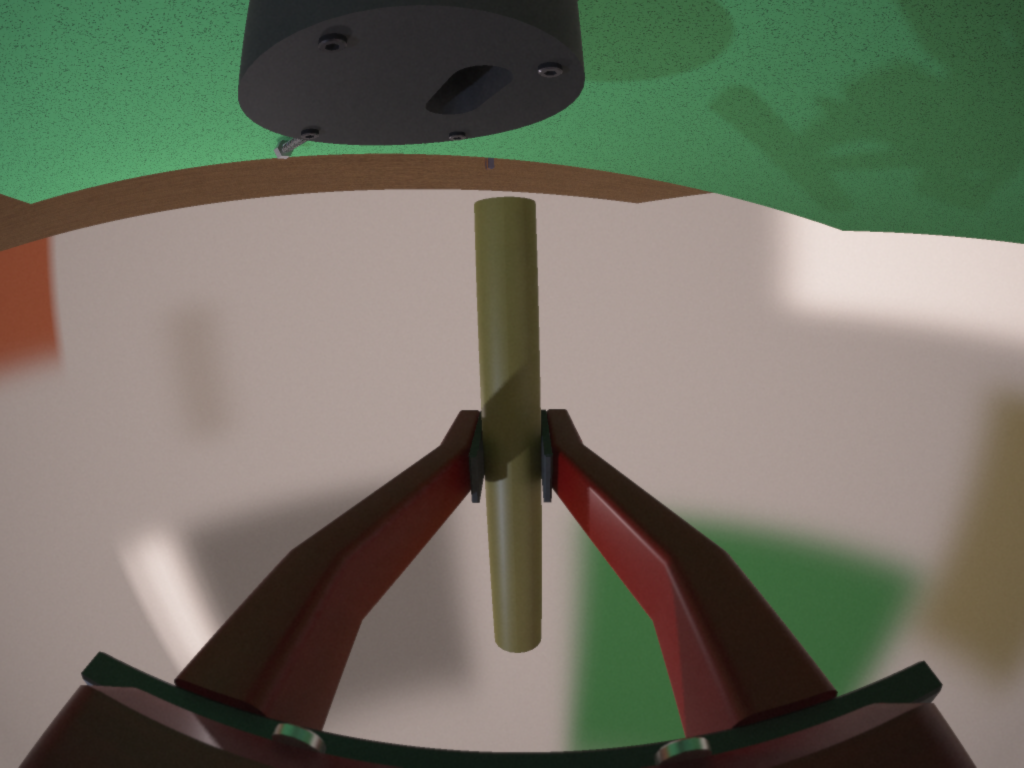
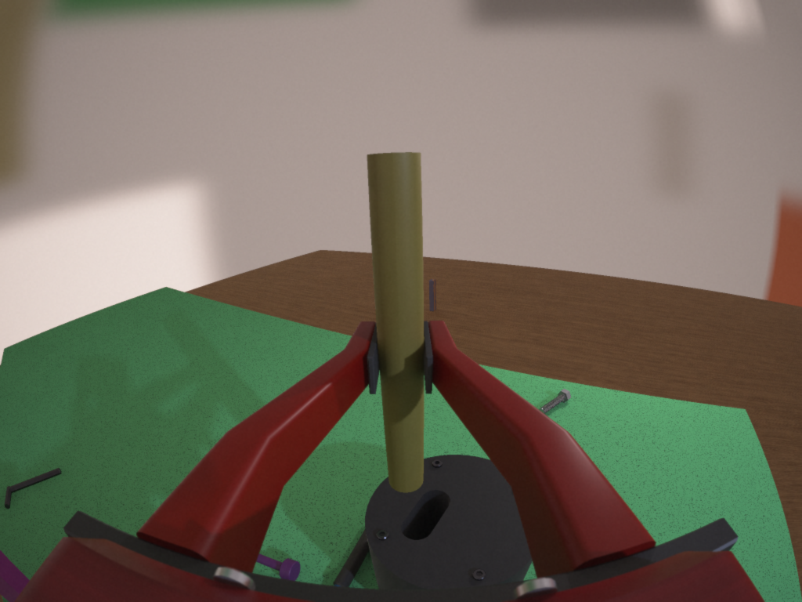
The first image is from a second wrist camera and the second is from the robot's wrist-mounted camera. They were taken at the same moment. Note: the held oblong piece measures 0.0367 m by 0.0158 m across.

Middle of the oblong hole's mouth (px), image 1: (466, 92)
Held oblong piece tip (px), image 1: (506, 210)
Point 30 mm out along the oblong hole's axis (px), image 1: (469, 193)
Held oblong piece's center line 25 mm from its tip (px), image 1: (508, 298)
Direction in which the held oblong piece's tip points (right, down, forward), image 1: [-0.03, -0.98, -0.19]
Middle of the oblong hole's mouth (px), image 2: (426, 513)
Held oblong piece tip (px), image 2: (406, 463)
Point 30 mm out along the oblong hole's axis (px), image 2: (426, 477)
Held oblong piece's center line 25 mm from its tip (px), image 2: (404, 425)
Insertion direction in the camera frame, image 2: [0.04, 0.95, 0.32]
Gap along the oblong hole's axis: 0.0347 m
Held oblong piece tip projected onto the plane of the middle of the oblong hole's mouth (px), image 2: (408, 506)
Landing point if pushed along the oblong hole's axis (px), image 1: (501, 97)

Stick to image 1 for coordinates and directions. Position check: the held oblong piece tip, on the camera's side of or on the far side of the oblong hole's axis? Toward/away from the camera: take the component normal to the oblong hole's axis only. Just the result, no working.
Far side

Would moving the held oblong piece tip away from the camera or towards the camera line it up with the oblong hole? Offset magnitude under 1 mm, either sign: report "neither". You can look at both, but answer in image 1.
Towards

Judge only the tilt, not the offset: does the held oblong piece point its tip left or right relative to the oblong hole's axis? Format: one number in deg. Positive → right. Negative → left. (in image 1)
1

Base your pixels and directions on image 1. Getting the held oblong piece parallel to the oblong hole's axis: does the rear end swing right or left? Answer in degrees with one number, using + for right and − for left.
1

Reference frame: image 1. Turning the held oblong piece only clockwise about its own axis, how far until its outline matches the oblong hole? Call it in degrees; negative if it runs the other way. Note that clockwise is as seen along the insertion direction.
30

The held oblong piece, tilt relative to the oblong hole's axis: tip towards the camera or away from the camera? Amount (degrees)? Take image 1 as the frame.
3° away

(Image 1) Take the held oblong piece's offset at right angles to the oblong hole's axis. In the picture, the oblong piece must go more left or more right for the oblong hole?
More left
